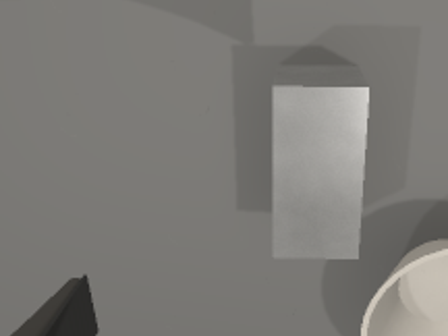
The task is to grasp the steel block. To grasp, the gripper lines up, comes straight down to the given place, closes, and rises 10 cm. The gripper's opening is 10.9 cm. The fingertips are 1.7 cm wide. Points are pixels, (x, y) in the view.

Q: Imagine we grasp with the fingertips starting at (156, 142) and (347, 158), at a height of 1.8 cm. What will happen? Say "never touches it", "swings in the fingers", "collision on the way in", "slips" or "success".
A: collision on the way in
